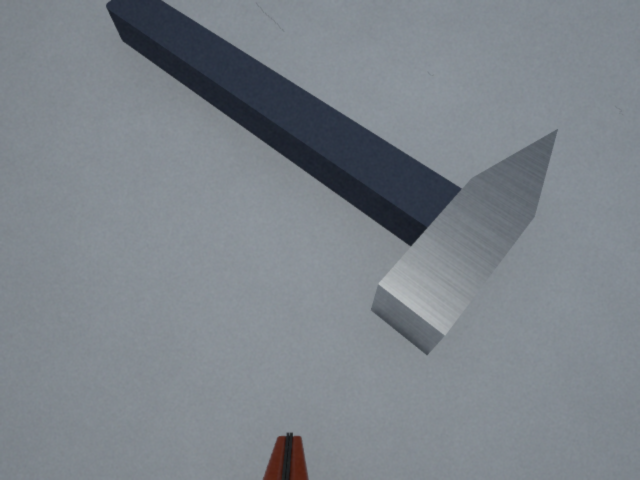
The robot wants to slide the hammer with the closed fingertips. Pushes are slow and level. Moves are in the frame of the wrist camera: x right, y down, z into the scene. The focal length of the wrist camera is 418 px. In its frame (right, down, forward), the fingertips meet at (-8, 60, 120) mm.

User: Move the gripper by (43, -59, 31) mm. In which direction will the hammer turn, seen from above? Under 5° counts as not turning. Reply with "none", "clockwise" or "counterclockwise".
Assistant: none

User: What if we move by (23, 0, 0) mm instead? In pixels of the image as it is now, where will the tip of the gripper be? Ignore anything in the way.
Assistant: (372, 449)

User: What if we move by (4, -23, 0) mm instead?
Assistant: (303, 369)

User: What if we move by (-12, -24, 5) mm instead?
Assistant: (250, 360)

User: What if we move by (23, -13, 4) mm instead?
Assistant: (367, 398)
